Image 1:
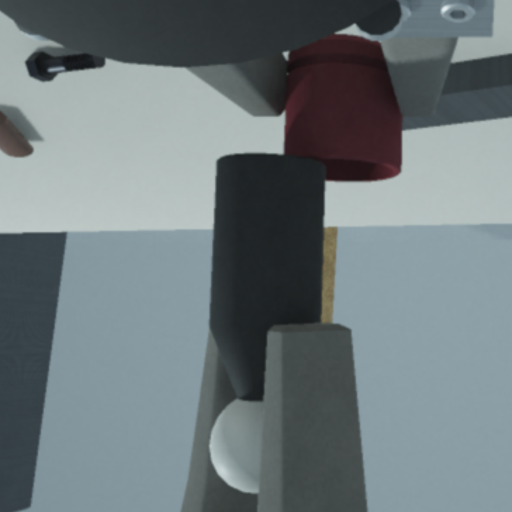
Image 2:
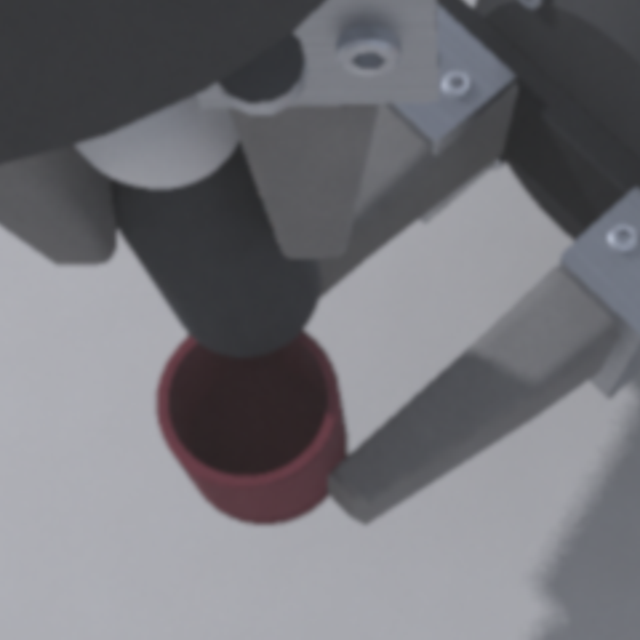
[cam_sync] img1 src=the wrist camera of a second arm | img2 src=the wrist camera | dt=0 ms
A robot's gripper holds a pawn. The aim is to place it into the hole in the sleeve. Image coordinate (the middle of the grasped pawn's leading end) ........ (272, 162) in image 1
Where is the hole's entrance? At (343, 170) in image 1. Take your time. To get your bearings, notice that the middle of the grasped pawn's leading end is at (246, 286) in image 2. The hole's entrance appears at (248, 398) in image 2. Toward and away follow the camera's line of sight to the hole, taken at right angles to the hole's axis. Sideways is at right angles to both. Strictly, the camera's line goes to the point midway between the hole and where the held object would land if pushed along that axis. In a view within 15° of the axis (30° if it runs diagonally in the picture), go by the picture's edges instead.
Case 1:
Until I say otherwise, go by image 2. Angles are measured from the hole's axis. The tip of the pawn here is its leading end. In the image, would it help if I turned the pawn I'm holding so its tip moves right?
No
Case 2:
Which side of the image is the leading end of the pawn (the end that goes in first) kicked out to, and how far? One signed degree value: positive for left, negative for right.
-3°
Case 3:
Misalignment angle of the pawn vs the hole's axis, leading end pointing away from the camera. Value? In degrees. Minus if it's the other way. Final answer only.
1
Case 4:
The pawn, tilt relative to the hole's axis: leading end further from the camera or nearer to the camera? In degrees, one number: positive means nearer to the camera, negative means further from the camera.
-1
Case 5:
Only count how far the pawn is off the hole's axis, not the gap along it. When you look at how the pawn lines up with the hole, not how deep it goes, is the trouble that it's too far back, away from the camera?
Yes
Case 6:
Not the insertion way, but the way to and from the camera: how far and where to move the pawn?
14.5 mm closer to the camera
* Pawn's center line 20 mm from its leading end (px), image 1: (268, 268)
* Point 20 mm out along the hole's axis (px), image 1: (340, 269)
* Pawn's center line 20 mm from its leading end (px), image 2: (217, 225)
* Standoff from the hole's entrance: 0.7 mm
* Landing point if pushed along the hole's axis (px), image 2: (247, 288)
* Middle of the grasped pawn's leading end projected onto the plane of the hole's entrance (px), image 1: (272, 159)
